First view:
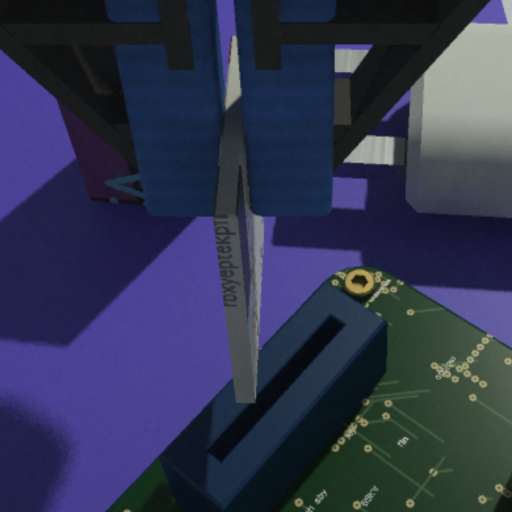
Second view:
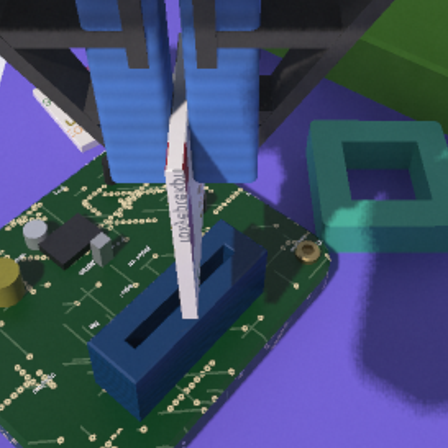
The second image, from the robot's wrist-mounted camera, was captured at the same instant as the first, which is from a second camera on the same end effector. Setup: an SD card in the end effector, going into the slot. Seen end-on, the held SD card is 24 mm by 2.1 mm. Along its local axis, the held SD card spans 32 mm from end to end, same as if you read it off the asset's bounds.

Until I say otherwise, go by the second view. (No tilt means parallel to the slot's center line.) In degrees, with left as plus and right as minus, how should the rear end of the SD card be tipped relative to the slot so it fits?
-2°
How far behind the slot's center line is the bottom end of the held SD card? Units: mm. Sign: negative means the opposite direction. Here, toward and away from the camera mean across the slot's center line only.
-1.6
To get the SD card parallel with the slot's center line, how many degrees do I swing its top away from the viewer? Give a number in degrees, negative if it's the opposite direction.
1
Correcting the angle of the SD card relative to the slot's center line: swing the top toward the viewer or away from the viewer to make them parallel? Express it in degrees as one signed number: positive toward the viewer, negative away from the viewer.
-1
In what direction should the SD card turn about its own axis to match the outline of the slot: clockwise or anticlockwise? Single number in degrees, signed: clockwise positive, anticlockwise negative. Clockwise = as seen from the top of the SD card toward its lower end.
39
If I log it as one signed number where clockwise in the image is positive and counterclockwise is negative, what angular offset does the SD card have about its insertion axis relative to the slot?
-39°
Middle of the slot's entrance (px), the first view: [278, 384]
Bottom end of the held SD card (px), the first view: [251, 311]
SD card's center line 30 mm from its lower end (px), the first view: [235, 132]
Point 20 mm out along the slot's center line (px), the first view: [265, 296]
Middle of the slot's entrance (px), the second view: [182, 292]
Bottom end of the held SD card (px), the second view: [194, 248]
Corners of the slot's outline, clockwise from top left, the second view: [124, 339], [223, 243], [234, 251], [135, 348]
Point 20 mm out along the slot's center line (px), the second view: [179, 218]
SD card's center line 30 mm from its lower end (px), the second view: [181, 106]
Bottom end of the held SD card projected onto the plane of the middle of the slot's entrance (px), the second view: [194, 300]
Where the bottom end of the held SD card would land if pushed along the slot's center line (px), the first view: [261, 374]
